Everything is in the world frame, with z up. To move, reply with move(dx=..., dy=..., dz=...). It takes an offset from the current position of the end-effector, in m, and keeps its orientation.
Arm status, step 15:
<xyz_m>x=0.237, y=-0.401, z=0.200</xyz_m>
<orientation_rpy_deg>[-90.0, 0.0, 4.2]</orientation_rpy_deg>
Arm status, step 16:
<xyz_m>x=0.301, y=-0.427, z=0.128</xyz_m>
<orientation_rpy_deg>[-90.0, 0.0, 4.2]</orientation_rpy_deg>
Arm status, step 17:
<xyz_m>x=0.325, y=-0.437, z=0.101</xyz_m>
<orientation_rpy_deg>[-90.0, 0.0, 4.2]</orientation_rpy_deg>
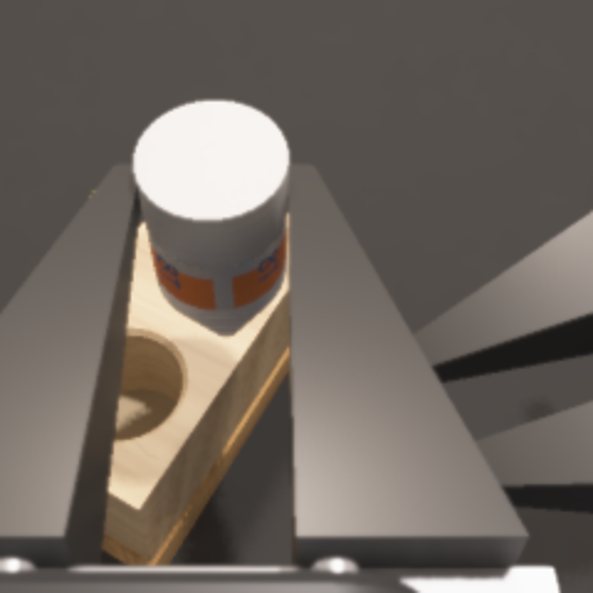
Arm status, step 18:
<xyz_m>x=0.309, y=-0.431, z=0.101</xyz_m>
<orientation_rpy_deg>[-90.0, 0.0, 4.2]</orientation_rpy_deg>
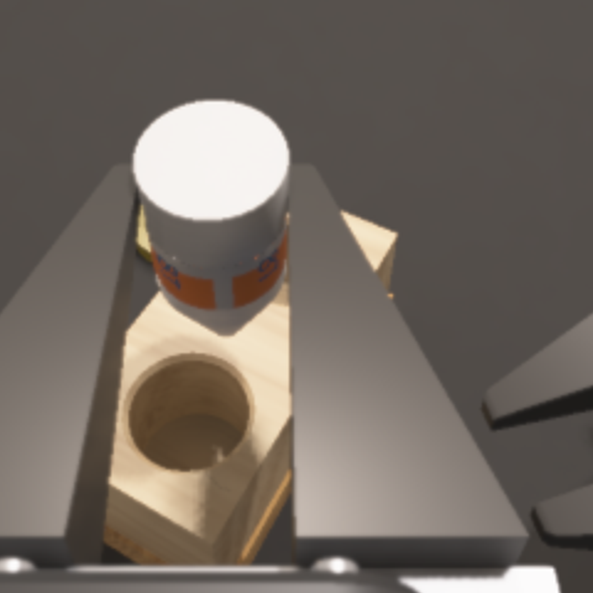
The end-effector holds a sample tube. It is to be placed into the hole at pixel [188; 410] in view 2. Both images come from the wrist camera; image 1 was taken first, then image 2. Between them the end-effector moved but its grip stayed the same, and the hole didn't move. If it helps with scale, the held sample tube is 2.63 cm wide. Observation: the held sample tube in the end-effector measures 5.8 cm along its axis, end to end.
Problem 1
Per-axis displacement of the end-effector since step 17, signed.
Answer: x=-0.016, y=0.006, z=0.000

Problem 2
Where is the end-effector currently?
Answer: x=0.309, y=-0.431, z=0.101

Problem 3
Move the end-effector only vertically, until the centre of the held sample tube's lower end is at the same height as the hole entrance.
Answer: move(dx=0.000, dy=0.000, dz=-0.015)
